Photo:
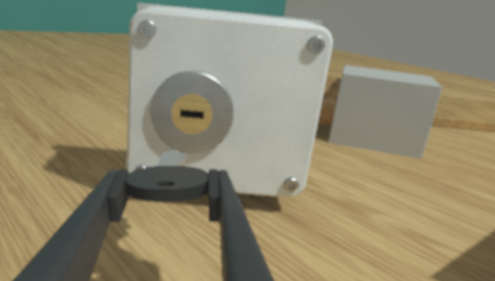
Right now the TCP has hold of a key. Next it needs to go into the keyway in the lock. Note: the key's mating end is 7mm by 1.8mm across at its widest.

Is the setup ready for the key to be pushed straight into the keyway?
No. Tilt the key's tail end 5° farther from the camera, pivoting on its leading end. Roll it 5° clockwise, as seen from its tail end. Move the key 3.2 mm right and 7.1 mm closer to the camera. Then guide it straight in.
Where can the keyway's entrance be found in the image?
(192, 114)
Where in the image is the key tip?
(175, 153)
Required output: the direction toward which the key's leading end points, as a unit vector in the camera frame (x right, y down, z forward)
[0.00, -0.31, 0.95]
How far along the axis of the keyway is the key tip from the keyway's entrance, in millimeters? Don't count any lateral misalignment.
Hard to tell from nearly end-on: about 16 to 32 mm. A side view would help.
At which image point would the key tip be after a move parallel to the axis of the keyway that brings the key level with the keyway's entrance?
(178, 133)
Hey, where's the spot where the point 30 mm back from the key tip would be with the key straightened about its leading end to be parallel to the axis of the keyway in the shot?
(167, 196)
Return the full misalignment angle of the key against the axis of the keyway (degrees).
5°
